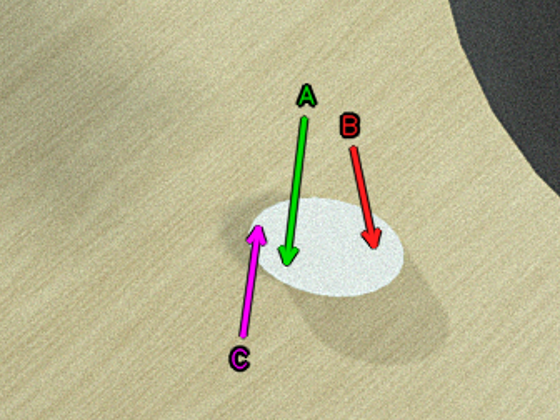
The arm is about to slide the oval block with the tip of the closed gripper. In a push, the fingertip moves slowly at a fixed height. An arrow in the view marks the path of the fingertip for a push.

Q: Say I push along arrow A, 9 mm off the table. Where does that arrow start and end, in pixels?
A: From [304, 118] to [286, 262]

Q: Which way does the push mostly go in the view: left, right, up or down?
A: down

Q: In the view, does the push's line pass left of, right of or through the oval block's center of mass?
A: Left of it

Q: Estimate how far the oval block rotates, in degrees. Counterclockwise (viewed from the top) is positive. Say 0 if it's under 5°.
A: 47
